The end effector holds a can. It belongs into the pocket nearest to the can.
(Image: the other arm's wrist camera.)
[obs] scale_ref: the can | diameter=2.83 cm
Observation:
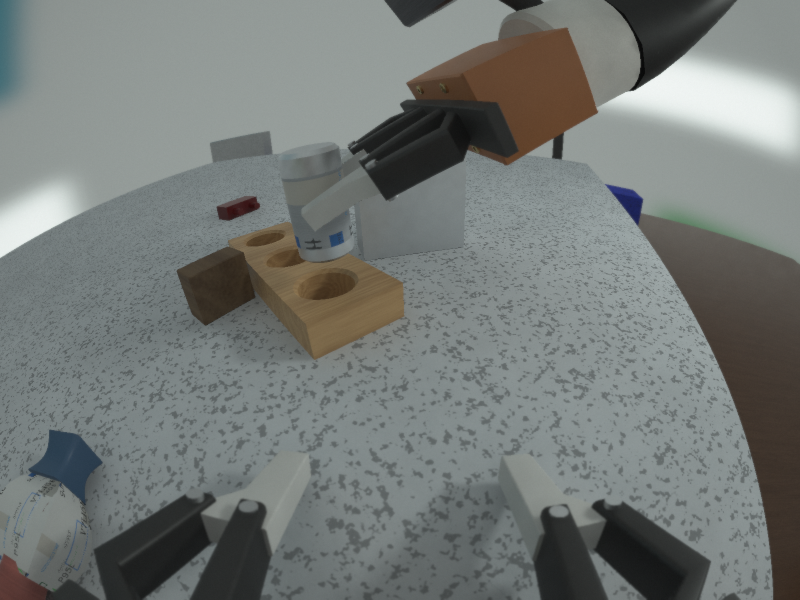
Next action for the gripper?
Swing the can's upper end 4 degrees right and 3 degrees away from the camera, pivoting on its lower end. Move the can 3.4 mm left and 1.7 mm toward the camera. Then guide it straight in.
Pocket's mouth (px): [325, 282]
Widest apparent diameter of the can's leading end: 48 px
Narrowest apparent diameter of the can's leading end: 20 px
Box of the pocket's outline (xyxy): [296, 269, 354, 297]
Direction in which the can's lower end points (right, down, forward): [0.10, 0.82, 0.57]
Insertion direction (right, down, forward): [0.05, 0.85, 0.52]
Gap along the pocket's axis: 16.3 mm
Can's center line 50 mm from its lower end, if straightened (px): [315, 152]
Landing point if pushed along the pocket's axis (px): [331, 280]
